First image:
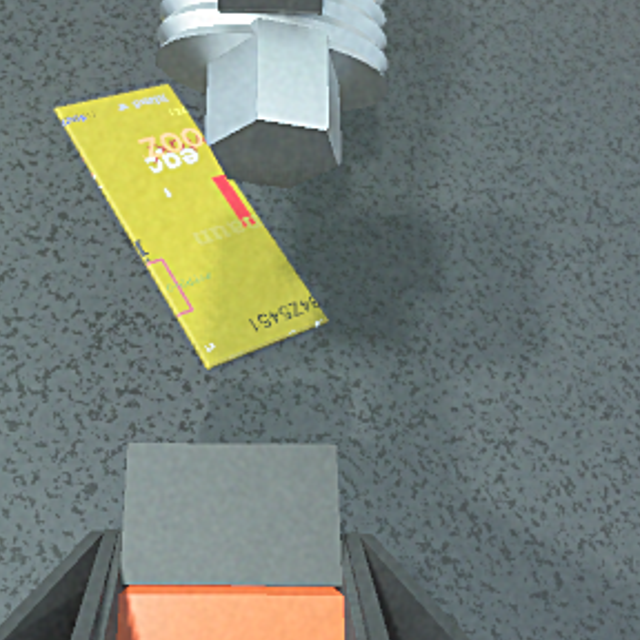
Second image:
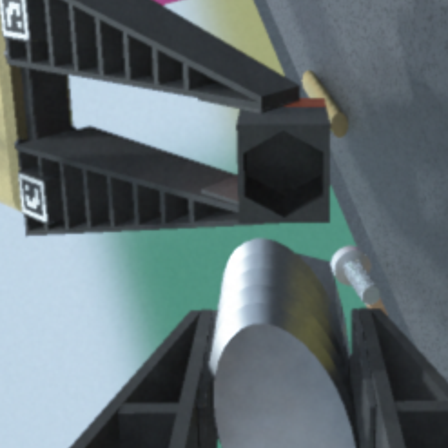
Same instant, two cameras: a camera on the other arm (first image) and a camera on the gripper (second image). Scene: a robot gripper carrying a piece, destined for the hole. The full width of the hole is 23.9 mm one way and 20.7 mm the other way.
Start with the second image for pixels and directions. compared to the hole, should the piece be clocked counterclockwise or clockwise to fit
clockwise
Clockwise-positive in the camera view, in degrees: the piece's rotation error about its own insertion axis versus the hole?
-14.0°
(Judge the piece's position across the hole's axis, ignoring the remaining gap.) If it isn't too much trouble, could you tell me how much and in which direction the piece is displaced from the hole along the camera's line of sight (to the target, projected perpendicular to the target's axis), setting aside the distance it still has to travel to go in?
6.9 mm away from the camera
